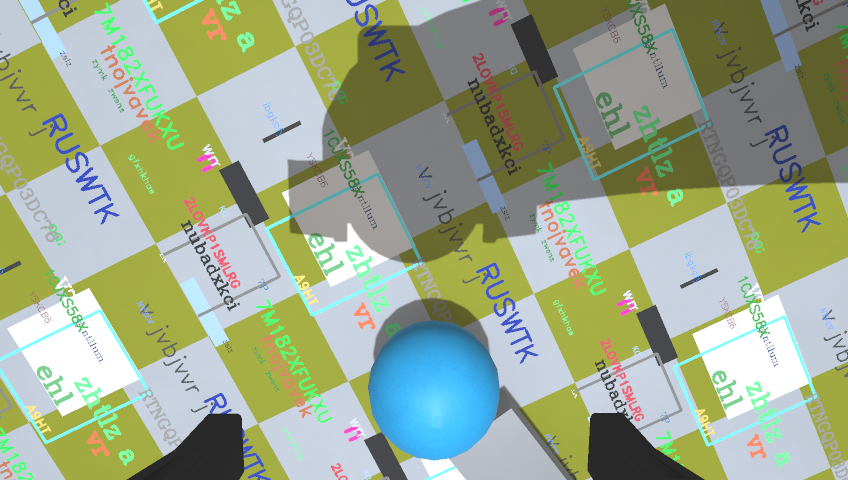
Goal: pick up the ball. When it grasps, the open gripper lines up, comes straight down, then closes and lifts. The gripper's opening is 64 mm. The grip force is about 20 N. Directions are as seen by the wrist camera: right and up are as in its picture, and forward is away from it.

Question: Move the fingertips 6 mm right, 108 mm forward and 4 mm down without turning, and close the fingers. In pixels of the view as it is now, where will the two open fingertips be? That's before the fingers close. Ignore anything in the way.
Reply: [361, 335] and [507, 335]

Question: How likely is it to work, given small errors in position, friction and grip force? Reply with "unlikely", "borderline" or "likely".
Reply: unlikely

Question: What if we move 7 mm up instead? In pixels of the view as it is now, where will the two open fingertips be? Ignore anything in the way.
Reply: [244, 405] and [587, 405]

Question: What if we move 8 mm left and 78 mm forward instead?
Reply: [313, 341] and [486, 341]

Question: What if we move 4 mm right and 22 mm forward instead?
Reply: [300, 398] and [568, 397]

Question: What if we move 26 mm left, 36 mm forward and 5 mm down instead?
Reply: [205, 397] and [442, 397]
